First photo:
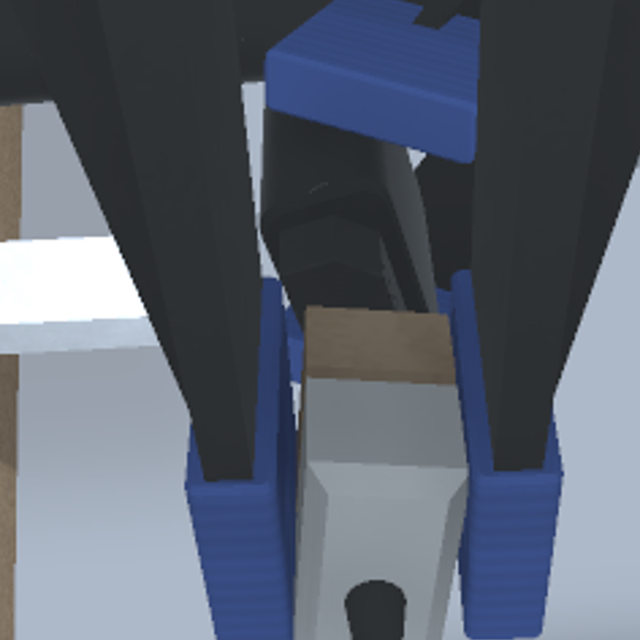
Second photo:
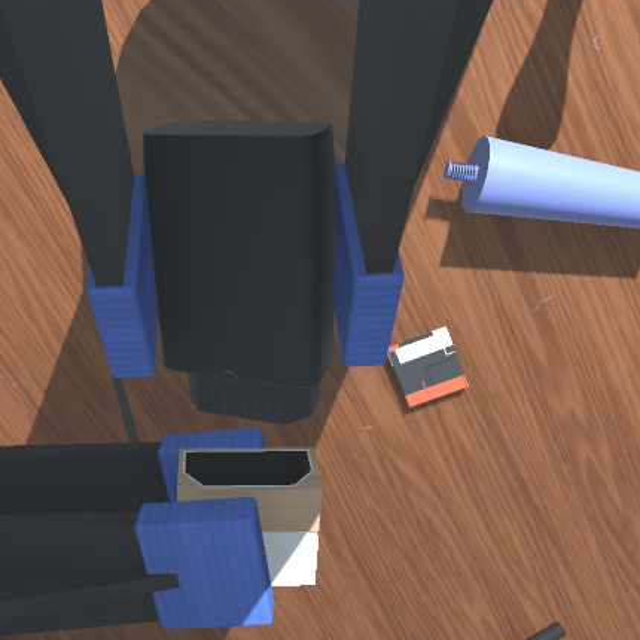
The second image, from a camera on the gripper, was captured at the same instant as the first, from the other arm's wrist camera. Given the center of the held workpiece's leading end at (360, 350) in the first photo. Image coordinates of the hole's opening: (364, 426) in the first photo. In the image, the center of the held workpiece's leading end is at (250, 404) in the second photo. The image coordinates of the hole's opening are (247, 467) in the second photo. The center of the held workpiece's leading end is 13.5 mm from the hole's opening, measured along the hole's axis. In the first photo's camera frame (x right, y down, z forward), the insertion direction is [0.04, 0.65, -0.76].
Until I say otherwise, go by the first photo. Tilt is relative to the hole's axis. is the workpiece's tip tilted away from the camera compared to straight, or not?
yes
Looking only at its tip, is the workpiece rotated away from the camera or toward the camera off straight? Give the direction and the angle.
Away from the camera, 4°
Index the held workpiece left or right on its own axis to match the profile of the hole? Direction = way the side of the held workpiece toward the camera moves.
right
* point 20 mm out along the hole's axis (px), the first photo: (357, 315)
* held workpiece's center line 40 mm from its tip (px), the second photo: (239, 177)
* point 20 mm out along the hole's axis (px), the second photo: (250, 371)
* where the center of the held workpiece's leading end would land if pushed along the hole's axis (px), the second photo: (249, 468)
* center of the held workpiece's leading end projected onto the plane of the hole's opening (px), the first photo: (365, 427)
